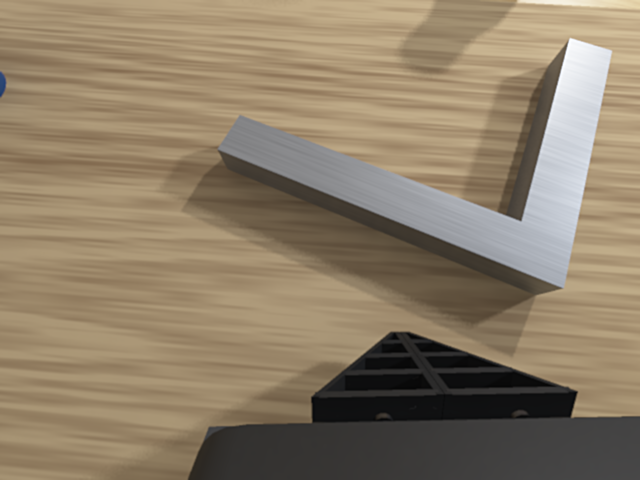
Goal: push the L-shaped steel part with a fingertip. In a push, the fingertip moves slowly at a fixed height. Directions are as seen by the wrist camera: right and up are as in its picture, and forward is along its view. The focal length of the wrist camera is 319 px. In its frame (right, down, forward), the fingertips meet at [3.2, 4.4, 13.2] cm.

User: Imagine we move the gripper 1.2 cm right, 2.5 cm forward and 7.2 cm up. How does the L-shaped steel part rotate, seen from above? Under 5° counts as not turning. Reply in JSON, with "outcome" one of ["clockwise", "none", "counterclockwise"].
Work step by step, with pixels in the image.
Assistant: The push goes from [398, 346] to [410, 183].
In the image, it goes mostly up.
The center of mass is at [459, 173].
The push's line passes left of the center of mass.
Pushing up, left of the center of mass, turns it clockwise.
Answer: {"outcome": "clockwise"}

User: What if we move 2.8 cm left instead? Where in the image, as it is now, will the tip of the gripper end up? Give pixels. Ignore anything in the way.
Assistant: [330, 346]

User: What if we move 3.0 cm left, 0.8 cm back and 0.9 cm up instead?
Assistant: [326, 329]
